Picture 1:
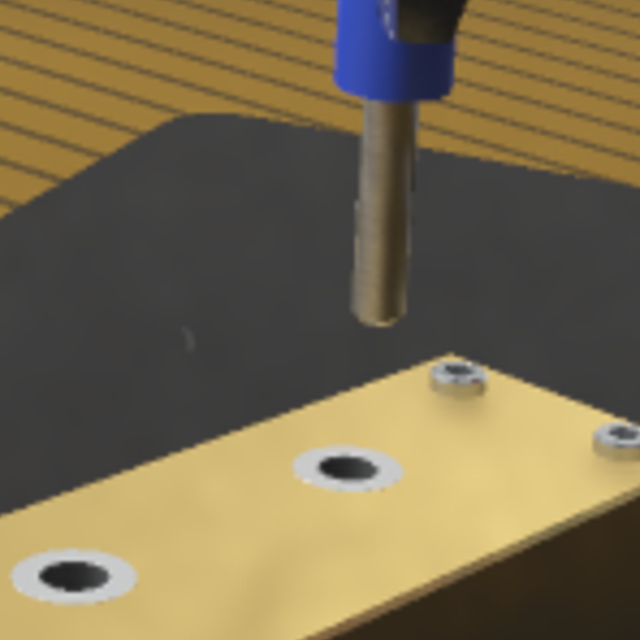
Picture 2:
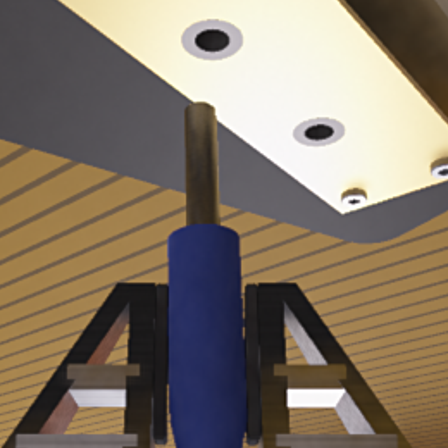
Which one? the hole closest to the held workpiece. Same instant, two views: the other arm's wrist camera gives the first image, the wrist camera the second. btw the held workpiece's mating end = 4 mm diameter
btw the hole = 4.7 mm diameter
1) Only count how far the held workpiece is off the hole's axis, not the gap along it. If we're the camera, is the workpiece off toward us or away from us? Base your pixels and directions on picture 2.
toward us

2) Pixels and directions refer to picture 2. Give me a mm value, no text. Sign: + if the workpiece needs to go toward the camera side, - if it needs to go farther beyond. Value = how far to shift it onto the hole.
-1.8
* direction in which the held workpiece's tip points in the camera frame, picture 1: [-0.11, 0.91, 0.39]
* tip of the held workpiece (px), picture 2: (200, 107)
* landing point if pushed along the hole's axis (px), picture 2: (200, 31)
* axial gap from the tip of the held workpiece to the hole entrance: 11.4 mm
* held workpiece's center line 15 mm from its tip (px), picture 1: (390, 124)
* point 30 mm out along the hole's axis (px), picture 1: (373, 80)
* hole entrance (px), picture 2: (212, 40)
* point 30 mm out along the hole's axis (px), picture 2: (212, 250)
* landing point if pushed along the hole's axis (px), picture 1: (368, 460)
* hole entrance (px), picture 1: (348, 469)

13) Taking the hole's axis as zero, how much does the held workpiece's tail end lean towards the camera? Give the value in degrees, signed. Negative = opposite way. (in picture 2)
0

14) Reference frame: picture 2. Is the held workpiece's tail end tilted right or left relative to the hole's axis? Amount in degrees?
right, 1°
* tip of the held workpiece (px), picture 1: (377, 318)

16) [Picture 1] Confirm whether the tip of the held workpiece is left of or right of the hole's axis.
right

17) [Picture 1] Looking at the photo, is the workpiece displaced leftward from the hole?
No
